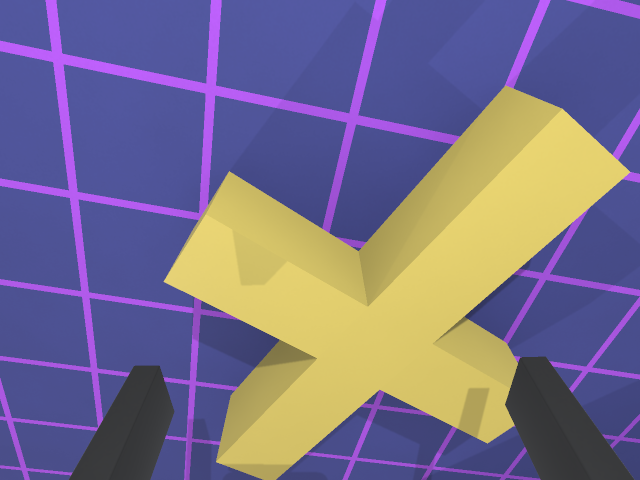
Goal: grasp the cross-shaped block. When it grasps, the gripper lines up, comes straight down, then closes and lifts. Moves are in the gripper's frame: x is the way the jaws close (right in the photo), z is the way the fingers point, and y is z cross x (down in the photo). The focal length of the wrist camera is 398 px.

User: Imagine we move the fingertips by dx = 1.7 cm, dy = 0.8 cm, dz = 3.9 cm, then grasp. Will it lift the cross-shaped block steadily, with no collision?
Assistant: Yes
